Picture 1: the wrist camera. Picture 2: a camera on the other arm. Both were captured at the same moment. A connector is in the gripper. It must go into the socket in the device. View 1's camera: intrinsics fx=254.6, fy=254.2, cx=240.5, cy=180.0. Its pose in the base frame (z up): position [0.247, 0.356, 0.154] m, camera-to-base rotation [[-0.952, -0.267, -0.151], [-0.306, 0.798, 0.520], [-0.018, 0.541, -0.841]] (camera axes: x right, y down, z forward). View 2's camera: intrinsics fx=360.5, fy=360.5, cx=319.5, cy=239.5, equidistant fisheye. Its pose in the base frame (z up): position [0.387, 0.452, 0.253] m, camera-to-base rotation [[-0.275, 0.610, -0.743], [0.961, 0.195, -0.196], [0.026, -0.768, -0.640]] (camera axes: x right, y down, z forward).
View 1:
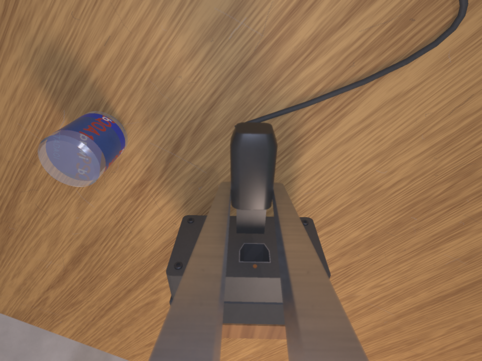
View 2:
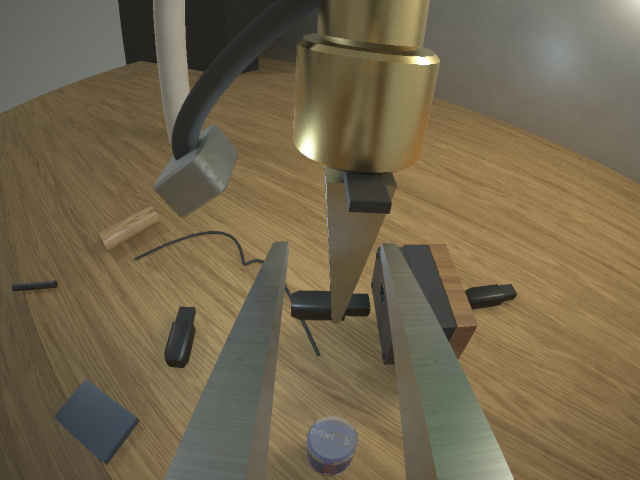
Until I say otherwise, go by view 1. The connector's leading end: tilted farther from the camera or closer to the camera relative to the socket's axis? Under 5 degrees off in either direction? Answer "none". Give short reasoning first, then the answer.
If it were straight, the connector would be seen about 47° from end-on
It's seen about 45° from end-on
Its back end leans 47 - 45 = 2° closer to the camera, so its leading end points farther from the camera
Answer: none
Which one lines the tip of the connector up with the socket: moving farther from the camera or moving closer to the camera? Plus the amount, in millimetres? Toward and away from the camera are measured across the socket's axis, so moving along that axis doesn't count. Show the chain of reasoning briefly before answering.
View 1: leading end at [250, 226], socket at [254, 252]
View 2: leading end at [368, 306], socket at [382, 294]
Let g be the gap along the axis, d the offset away from view 1's camera, and s the offset to the right in view 1
s ≈ -2.9 mm
In view 1 it looks 13.4 mm out along the axis: 0.66 g + 0.75 d + 0.01 s = 13.4
In view 2 it looks 10.0 mm out along the axis: 0.98 g + 0.16 d + 0.13 s = 10.0
Solving: g = 9.0 mm, d = 10.0 mm
Answer: 10.0 mm closer
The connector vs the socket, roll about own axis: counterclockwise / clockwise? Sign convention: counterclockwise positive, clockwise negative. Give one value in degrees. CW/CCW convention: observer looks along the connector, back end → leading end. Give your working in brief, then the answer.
Across its leading end, its midline runs from [236, 225] to [263, 226]
Matched to the socket, that would run from [236, 225] to [263, 226]
So it's rolled about 0°
Answer: 0
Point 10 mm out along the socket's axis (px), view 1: [255, 238]
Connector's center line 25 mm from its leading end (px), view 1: [251, 188]
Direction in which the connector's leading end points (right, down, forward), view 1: [-0.01, 0.82, 0.57]
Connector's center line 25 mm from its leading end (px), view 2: [334, 305]
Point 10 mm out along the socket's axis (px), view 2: [368, 294]
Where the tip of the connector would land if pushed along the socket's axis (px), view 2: [380, 305]
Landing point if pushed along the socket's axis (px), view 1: [249, 238]
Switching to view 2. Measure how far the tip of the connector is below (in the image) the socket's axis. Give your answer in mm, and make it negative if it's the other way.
8.4
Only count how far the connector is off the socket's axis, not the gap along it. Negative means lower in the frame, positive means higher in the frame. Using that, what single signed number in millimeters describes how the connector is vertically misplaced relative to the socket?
-8.4 mm
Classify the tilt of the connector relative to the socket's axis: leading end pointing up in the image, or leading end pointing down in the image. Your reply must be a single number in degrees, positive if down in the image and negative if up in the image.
1
